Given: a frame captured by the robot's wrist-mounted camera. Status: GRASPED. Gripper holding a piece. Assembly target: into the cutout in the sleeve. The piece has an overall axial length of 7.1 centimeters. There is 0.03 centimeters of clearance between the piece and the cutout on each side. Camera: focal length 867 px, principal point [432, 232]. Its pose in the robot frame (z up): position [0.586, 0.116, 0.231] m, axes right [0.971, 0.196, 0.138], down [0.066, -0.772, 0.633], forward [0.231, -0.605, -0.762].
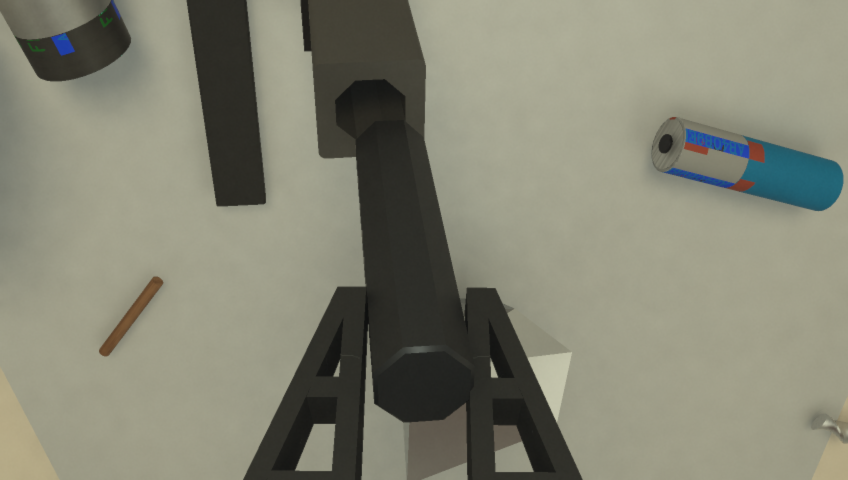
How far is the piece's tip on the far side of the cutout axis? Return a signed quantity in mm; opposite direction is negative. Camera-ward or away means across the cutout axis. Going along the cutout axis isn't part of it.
5.7

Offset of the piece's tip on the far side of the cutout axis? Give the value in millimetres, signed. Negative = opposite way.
5.7

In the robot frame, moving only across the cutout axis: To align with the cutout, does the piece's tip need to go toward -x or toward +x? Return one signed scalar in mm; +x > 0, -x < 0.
-4.1

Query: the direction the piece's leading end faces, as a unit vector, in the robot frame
[0.05, -0.11, -0.99]

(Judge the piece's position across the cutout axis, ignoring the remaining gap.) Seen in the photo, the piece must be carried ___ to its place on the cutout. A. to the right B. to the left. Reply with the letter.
B

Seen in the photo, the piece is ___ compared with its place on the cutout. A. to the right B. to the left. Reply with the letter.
A

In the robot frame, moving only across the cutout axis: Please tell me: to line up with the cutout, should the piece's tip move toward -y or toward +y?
+y

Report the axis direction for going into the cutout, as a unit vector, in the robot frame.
[0.00, 0.00, -1.00]

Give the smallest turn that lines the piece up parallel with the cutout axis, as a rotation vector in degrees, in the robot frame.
[6, 3, 0]

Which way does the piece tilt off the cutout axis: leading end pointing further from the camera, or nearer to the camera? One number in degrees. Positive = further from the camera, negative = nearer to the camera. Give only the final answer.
6.8

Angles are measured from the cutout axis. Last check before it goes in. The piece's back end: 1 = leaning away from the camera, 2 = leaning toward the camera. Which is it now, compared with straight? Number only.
2

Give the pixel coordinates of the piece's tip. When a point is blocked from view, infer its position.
[389, 150]

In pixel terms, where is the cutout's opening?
[370, 110]

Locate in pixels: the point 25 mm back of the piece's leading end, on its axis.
[399, 213]

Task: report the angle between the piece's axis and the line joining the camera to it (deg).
27.7 degrees

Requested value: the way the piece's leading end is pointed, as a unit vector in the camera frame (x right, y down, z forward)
[-0.11, -0.54, 0.83]

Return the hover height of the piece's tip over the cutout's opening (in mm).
6.9 mm

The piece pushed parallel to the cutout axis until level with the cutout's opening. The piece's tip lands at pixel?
[386, 131]
